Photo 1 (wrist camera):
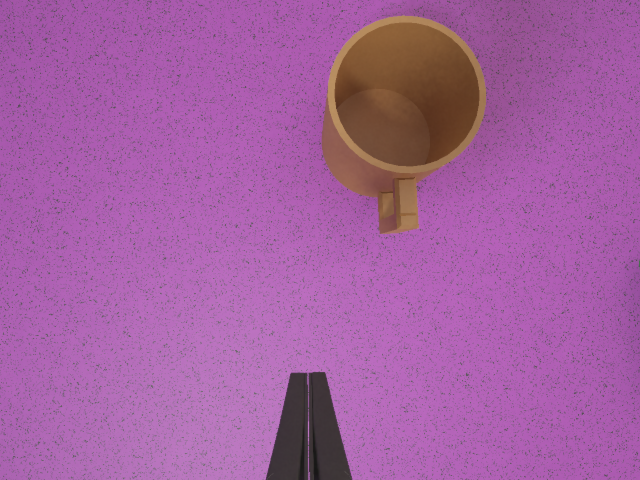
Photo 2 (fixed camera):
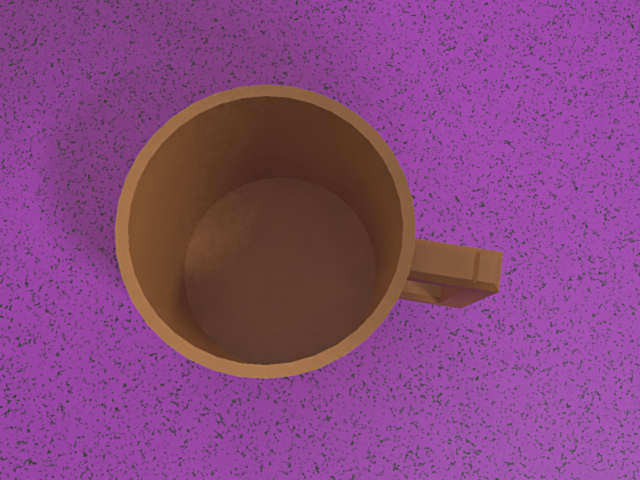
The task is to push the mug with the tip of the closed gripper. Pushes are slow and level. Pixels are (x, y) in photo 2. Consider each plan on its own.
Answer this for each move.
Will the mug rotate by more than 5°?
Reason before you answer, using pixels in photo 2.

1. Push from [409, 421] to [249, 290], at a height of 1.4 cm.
Center of mass: [292, 258]
Looking along the push, its line passes 1.7 cm left of the center of mass.
Pushing on the left turns it clockwise.
Answer: Yes

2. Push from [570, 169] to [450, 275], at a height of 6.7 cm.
Center of mass: [292, 258]
Looking along the push, its line passes 3.9 cm left of the center of mass.
Pushing on the left turns it clockwise.
Answer: Yes

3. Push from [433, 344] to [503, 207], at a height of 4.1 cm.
Center of mass: [292, 258]
Looking along the push, its line passes 5.5 cm right of the center of mass.
Pushing on the right turns it counterclockwise.
Answer: Yes

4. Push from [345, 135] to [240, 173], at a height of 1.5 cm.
Center of mass: [292, 258]
Looking along the push, its line passes 4.2 cm right of the center of mass.
Pushing on the right turns it counterclockwise.
Answer: Yes

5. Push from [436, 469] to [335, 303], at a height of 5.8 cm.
Center of mass: [292, 258]
Looking along the push, its line passes 0.3 cm right of the center of mass.
That leaves almost no lever to turn it.
Answer: No
